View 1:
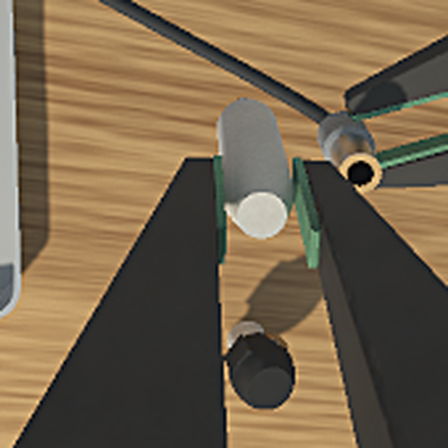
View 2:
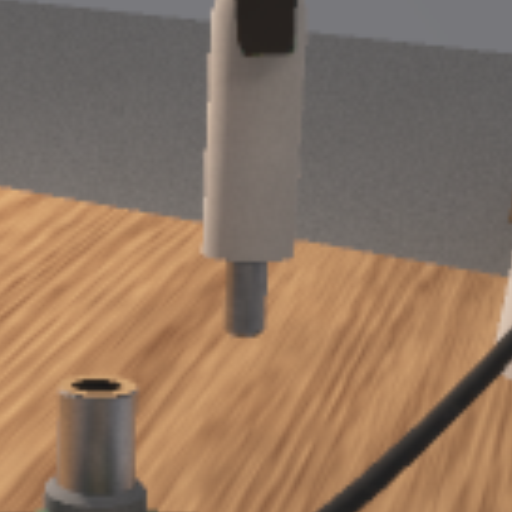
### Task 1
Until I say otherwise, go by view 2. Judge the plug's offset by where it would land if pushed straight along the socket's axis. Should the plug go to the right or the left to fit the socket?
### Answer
It should go to the left.
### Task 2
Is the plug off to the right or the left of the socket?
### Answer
It's off to the right.
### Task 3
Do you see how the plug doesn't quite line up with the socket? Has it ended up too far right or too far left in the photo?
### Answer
It's ended up too far right.
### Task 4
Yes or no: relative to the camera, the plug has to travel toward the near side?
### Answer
Yes
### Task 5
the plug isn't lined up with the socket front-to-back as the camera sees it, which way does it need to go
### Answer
forward, toward the camera
